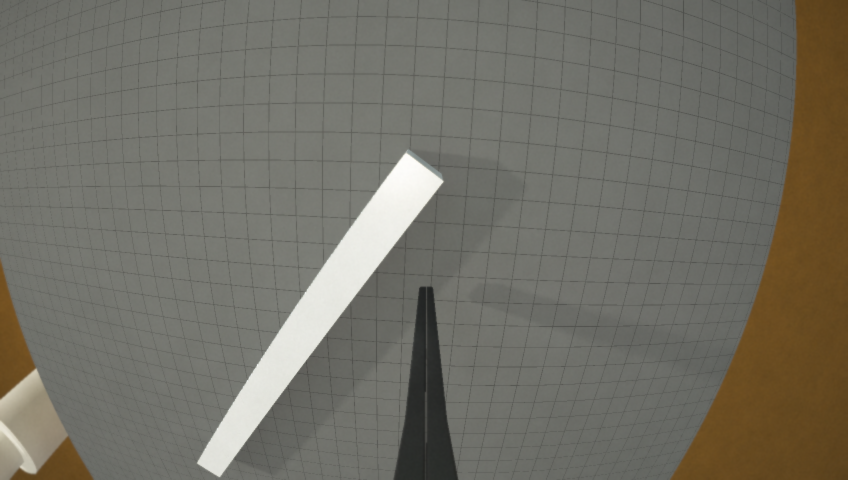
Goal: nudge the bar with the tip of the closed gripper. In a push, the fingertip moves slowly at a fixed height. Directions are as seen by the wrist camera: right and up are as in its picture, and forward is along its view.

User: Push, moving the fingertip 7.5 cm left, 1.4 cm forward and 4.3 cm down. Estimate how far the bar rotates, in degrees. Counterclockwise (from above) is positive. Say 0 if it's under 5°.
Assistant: 0

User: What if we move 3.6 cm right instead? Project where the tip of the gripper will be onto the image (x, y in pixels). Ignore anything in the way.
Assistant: (510, 292)

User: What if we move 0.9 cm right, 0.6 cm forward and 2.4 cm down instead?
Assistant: (445, 343)

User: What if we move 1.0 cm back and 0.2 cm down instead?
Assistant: (426, 301)

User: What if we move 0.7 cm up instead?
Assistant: (426, 276)
